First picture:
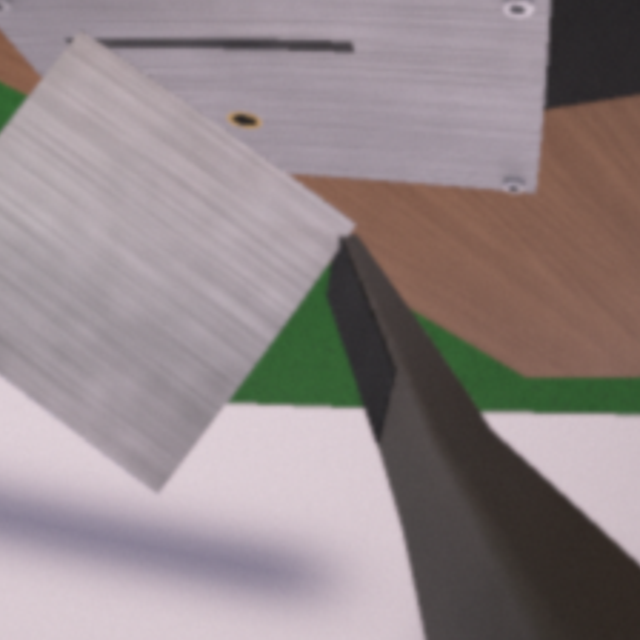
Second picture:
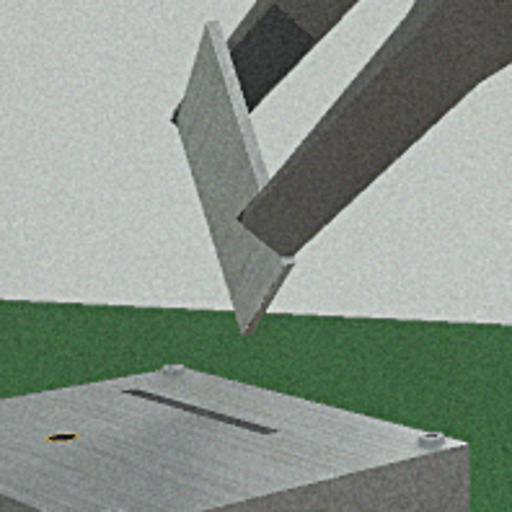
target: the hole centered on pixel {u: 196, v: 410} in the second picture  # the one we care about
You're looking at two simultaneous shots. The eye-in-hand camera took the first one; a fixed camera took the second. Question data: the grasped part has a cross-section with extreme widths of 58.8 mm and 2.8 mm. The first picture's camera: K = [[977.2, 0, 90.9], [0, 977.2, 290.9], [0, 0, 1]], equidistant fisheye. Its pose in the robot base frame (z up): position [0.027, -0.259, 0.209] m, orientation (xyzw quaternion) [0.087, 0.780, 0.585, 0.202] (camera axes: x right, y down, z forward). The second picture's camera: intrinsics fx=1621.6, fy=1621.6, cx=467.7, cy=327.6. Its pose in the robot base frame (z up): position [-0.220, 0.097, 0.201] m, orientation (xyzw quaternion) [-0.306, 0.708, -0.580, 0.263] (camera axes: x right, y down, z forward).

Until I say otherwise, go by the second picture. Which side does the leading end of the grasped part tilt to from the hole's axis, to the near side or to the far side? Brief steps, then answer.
If it were straight, the grasped part would be seen about 80° from end-on
It's seen about 102° from end-on
Its back end leans 102 - 80 = 22° to the far side, so its leading end points to the near side
=> near side
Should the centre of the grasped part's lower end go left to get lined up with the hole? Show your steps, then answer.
Leading end at (267, 302), hole at (196, 410)
Gap along the axis ≈ 24.6 mm
Pushed straight in, it lands at (271, 407)
Its miss has a component of 75.6 px right
Scale that way ≈ 4.4 px/mm
Offset = 75.6 / 4.4 = 17.2 mm
=> yes
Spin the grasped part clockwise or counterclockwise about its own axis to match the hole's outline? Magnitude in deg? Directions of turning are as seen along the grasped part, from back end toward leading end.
counterclockwise, 22°
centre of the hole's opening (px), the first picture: (203, 43)
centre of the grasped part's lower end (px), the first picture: (216, 125)
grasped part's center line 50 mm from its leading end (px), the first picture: (43, 357)
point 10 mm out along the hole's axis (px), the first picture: (195, 87)
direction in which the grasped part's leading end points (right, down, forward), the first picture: [0.60, -0.80, 0.03]
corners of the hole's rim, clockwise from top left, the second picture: (119, 391), (135, 388), (281, 431), (265, 435)
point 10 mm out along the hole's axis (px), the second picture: (194, 367)
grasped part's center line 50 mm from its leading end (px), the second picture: (203, 101)
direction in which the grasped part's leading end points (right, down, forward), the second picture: [0.31, 0.94, -0.16]
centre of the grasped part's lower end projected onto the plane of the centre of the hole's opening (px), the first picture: (238, 6)
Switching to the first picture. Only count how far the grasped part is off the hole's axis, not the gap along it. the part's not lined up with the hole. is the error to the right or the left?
to the right
